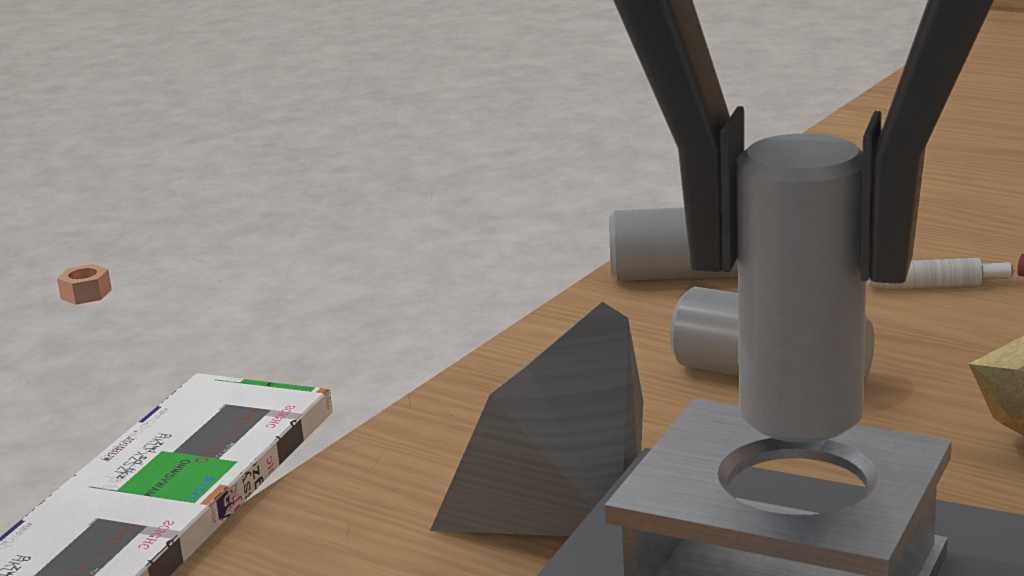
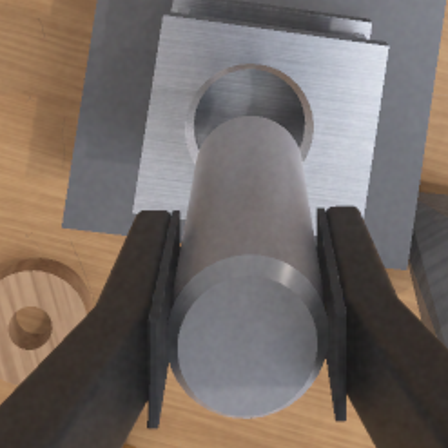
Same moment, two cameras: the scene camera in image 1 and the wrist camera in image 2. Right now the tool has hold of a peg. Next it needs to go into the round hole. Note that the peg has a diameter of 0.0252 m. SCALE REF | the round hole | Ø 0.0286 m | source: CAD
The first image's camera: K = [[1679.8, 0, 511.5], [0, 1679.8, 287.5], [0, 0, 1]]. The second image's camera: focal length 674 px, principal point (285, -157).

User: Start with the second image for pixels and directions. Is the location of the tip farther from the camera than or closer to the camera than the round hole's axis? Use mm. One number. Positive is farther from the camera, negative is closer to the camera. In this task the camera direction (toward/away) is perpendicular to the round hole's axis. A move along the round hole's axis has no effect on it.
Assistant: +4.5
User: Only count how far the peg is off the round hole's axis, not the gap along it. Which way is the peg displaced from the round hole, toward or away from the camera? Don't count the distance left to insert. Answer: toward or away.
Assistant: away
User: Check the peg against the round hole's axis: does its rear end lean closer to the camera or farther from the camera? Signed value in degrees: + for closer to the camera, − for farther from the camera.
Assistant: -0.3
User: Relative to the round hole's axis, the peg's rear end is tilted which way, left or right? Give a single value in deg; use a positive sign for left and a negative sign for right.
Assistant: +0.1
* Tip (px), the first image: (801, 418)
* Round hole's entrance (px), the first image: (797, 473)
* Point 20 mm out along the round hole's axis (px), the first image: (797, 386)
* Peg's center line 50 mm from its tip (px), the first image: (802, 189)
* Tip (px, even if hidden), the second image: (249, 165)
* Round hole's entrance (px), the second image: (249, 128)
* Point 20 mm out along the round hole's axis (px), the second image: (249, 164)
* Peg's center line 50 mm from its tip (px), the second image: (248, 310)
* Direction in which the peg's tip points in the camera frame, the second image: [-0.05, 0.01, 1.00]
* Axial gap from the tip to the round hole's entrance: 10.6 mm
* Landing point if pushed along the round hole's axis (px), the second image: (249, 146)
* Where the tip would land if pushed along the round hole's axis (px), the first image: (800, 463)
